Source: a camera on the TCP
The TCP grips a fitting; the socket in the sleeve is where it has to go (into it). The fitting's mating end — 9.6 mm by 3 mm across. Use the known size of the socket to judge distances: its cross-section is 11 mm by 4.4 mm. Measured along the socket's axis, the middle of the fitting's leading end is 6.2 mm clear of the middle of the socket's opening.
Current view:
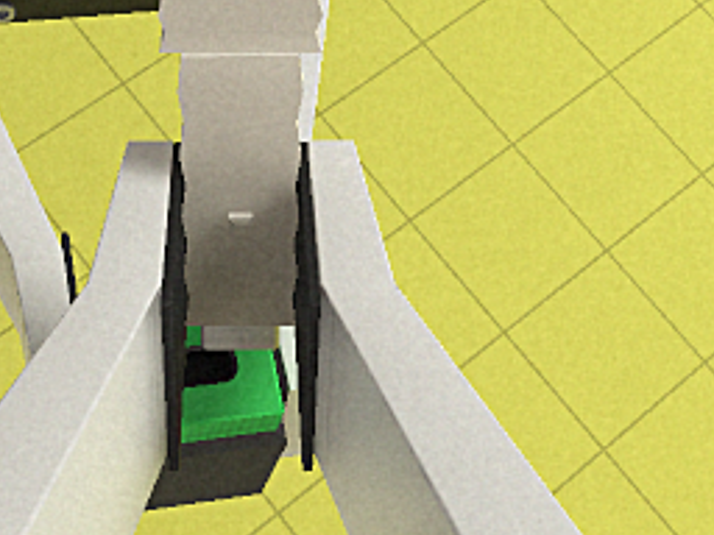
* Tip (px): (240, 342)
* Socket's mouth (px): (190, 366)
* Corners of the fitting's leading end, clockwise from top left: (203, 334), (277, 334), (278, 350), (202, 350)
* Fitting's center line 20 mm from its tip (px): (240, 207)
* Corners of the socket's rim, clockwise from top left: (144, 355), (230, 345), (236, 377), (149, 388)
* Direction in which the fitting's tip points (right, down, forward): [0.01, 0.81, 0.58]
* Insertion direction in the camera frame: [-0.10, 0.44, 0.89]
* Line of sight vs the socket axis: 21°
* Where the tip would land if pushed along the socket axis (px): (234, 360)
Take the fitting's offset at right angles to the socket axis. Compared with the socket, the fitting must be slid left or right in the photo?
Left
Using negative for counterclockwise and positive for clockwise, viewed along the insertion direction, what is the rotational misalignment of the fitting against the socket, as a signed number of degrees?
+12°
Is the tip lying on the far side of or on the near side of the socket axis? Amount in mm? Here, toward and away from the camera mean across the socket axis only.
2 mm to the far side
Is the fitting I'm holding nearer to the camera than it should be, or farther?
It's farther than it should be.
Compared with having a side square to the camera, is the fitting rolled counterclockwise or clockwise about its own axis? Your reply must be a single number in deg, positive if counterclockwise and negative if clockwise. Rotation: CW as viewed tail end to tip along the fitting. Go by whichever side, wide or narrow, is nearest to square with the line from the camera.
0
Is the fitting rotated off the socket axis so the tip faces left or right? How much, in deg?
13° right
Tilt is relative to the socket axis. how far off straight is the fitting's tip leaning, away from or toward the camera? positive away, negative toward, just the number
-26°
